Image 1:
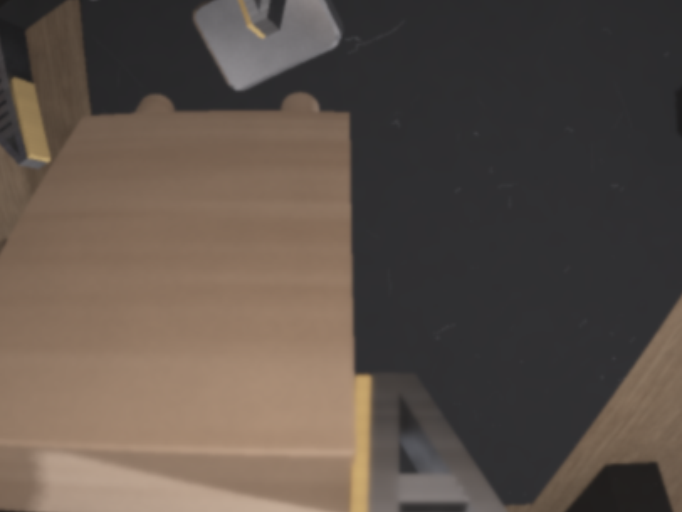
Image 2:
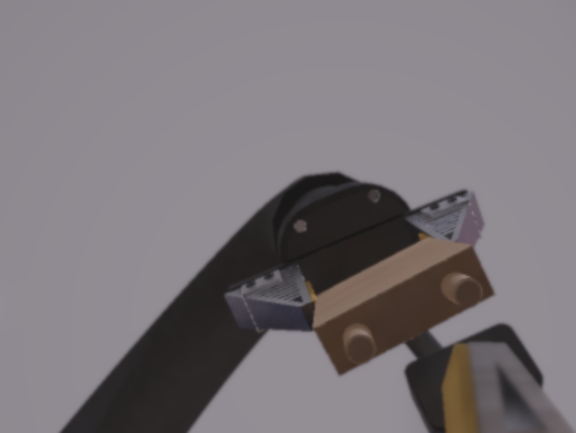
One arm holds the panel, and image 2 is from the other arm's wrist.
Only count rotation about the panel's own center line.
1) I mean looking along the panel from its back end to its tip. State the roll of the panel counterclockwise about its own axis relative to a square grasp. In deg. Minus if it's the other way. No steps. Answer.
-5
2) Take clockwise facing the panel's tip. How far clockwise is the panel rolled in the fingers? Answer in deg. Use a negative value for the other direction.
-5
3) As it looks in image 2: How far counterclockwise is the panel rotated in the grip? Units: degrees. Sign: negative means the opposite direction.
+5
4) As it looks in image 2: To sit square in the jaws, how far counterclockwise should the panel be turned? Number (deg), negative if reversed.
-5
